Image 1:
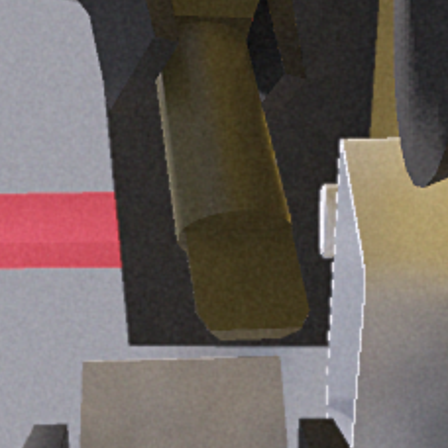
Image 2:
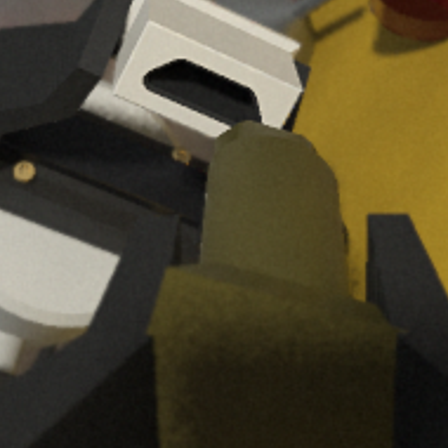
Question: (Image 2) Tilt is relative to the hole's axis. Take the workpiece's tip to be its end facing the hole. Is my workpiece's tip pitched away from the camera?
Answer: Yes.

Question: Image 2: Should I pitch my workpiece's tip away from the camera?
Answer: No.

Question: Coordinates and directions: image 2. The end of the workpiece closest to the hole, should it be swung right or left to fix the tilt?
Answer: It should be swung left.

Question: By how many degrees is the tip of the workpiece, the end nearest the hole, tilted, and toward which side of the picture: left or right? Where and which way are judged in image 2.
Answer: 5° to the right

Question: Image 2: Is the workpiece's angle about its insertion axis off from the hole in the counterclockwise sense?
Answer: Yes.

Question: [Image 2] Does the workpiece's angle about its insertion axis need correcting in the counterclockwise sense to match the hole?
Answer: No.

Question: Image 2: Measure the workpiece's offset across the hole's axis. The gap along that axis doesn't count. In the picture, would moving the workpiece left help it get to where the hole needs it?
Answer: Yes

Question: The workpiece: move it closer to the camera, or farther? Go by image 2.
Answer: Closer

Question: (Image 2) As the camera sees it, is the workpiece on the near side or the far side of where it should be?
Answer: the far side
